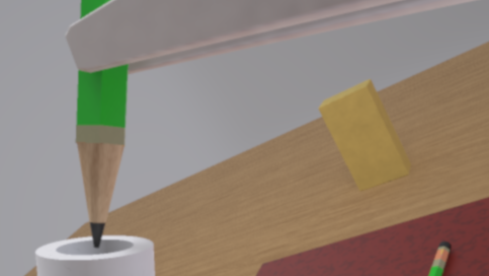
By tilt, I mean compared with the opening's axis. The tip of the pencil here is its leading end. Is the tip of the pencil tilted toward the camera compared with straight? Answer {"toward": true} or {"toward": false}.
{"toward": true}

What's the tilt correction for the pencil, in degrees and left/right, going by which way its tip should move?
6° right

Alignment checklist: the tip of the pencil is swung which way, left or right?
left

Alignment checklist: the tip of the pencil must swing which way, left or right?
right

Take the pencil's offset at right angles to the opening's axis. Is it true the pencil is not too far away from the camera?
Yes
